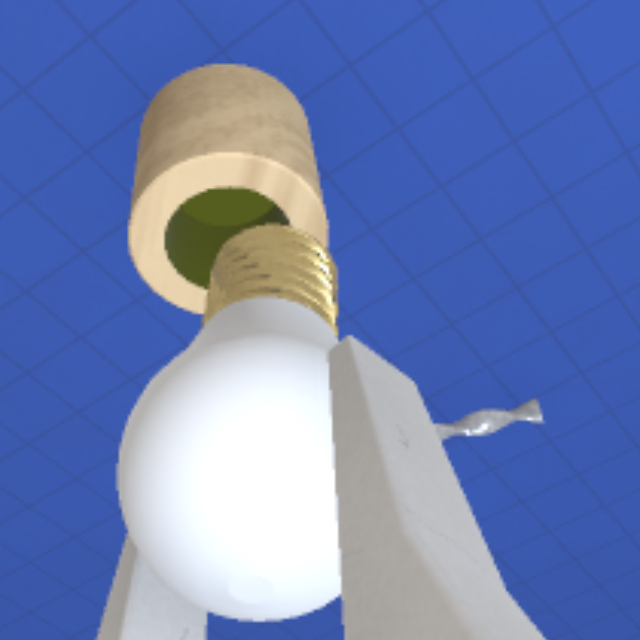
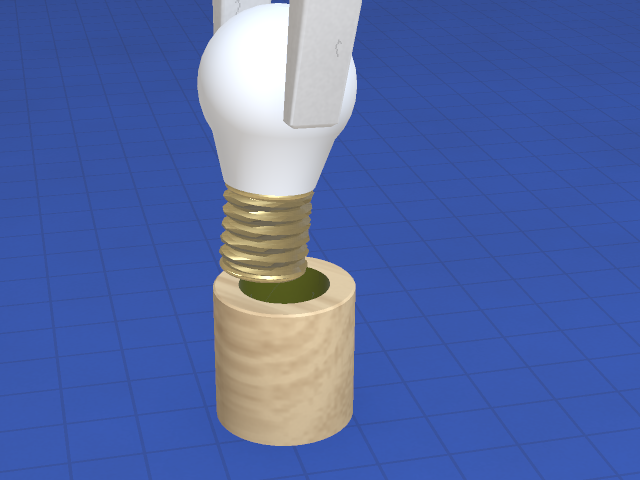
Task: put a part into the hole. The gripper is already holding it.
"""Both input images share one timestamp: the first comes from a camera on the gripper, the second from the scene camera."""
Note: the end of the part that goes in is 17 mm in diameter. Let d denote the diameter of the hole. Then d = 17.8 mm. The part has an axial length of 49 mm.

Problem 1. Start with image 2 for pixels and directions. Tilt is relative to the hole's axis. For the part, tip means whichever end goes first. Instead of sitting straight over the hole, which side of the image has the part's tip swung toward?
Left

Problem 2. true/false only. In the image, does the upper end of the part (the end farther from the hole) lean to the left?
false

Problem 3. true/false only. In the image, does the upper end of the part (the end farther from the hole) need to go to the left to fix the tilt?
true

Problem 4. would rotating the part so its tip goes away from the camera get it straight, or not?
yes

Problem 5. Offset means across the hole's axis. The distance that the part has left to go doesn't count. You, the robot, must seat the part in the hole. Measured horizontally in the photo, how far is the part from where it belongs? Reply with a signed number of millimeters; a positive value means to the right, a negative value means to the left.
-4.1 mm

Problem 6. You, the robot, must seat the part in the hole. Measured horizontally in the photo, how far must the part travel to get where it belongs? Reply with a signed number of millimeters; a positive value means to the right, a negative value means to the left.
+4.1 mm

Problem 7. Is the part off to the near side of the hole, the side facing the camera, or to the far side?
near

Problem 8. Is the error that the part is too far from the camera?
No
